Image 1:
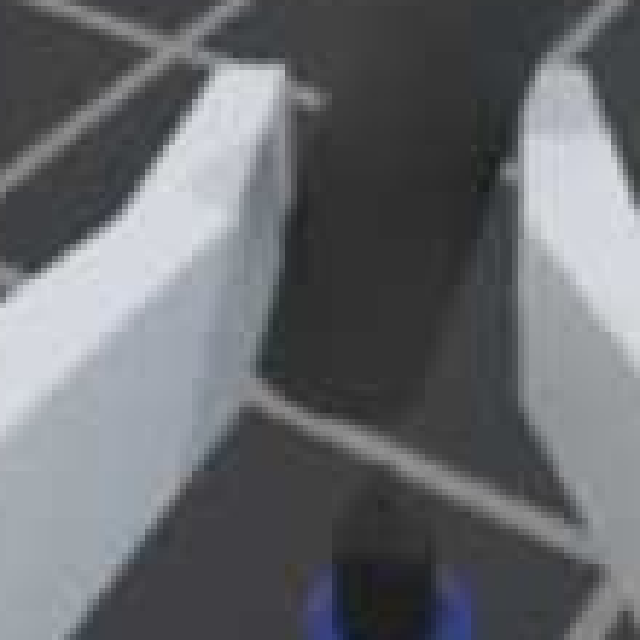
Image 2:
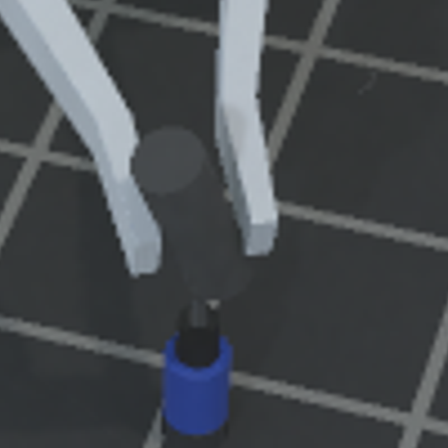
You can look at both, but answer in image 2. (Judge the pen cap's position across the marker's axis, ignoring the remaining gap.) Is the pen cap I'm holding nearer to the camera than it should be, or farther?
It's nearer than it should be.
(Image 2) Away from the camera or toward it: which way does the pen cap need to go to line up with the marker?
away
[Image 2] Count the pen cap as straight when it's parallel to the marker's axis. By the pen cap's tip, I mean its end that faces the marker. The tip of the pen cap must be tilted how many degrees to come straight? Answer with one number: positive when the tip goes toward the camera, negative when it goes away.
+14°
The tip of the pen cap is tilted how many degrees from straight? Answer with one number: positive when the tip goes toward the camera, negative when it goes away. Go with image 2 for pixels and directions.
-14°
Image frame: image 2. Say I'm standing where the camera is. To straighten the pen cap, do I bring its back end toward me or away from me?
Away
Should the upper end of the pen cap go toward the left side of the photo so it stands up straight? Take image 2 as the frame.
No
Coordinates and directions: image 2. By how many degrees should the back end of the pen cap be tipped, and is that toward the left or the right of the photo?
14°, toward the right.
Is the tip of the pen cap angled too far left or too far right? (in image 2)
Too far right
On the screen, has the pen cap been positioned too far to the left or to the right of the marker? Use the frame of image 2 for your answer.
It has been positioned too far to the right.
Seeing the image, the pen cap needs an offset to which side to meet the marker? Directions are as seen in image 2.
The left
